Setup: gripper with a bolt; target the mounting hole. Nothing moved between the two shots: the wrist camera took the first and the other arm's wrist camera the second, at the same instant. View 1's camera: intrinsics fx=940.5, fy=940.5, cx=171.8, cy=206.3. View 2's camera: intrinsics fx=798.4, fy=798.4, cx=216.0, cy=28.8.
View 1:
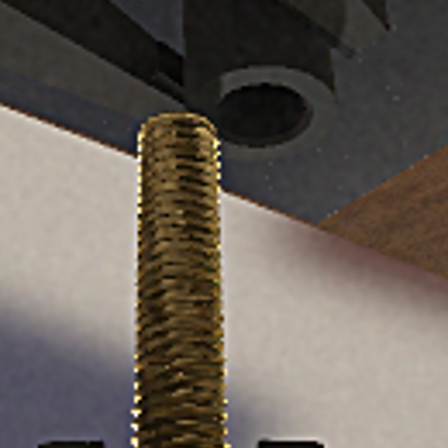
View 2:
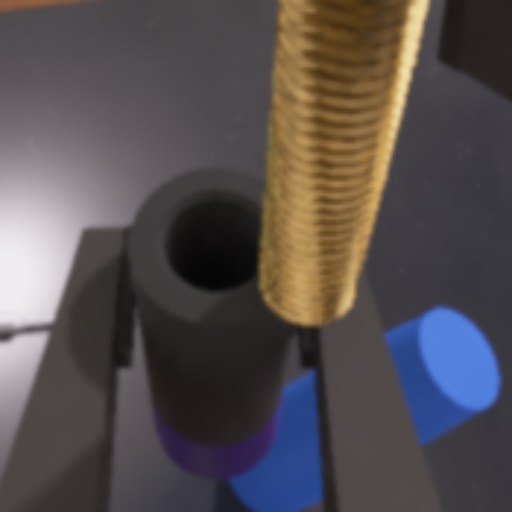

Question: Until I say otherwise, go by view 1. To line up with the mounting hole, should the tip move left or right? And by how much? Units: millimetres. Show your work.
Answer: Tip at (178, 132), mounting hole at (260, 117)
Gap along the axis ≈ 0.2 mm
Pushed straight in, it lands at (178, 132)
Its miss has a component of 82.9 px left
Scale that way ≈ 6.71 px/mm
Offset = 82.9 / 6.71 = 12.4 mm
Answer: Right, 12.4 mm

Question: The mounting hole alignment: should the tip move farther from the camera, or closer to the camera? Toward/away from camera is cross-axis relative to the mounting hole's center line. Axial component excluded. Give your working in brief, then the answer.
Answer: View 1: tip at (178, 132), mounting hole at (260, 117)
View 2: tip at (307, 282), mounting hole at (216, 239)
Let g be the gap along the axis, d the offset away from view 1's camera, and s the offset to the right in view 1
s ≈ -12.3 mm
In view 1 it looks 1.5 mm out along the axis: 0.79 g + 0.61 d + 0.03 s = 1.5
In view 2 it looks 11.2 mm across the axis (right is positive): 0.66 d - 0.75 s = 11.2
Solving: g = 0.1 mm, d = 3.0 mm
Answer: Closer
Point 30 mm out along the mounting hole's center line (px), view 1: (272, 299)
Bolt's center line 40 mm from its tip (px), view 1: (180, 383)
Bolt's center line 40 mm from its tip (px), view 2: (342, 57)
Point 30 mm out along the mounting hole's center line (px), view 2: (215, 83)
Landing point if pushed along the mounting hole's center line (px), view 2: (307, 282)

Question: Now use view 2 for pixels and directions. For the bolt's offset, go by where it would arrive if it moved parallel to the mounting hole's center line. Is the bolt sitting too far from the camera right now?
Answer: No

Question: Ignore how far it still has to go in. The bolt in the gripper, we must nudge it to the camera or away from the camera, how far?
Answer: Away from the camera, 4.8 mm.
